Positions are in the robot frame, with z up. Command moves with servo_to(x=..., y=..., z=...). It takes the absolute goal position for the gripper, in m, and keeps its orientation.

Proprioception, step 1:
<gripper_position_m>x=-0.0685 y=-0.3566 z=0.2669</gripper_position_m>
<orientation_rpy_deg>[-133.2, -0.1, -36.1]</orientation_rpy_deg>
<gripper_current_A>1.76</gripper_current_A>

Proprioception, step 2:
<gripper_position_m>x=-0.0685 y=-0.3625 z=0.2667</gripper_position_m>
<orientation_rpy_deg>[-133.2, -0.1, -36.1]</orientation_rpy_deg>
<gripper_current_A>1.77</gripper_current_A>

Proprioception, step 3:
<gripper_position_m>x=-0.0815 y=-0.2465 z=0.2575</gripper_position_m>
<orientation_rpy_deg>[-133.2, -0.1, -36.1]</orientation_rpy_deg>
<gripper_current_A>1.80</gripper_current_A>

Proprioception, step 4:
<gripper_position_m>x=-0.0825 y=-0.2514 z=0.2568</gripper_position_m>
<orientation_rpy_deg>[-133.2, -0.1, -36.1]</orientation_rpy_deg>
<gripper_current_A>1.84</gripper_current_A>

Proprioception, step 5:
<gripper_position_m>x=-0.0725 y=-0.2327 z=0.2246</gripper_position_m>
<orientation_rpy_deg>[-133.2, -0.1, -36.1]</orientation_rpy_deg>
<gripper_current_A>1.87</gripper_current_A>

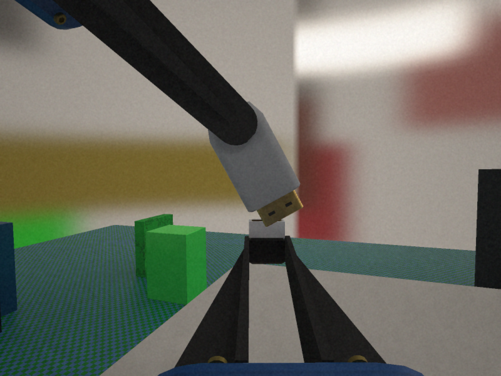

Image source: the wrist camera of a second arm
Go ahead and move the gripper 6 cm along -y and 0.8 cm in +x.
servo_to(x=-0.0645, y=-0.2927, z=0.2246)
